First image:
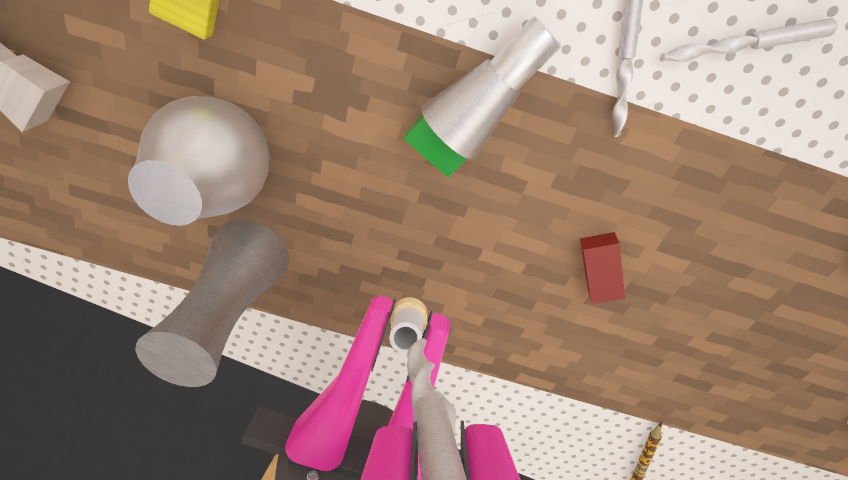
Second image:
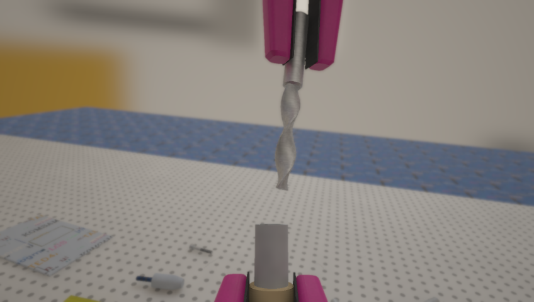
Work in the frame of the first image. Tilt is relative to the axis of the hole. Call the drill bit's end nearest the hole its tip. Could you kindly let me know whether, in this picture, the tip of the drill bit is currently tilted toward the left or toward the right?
The tip is tilted toward the left.
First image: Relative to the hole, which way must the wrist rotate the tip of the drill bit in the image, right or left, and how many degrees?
Right, 6 degrees
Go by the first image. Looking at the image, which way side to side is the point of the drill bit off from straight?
Left
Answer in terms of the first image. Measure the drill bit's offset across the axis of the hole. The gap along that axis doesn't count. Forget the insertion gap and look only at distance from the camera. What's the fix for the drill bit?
Move it away from the camera.
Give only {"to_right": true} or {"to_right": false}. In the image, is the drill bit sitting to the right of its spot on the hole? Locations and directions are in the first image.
{"to_right": true}
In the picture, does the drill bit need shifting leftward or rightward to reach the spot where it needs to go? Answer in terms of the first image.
It needs shifting leftward.
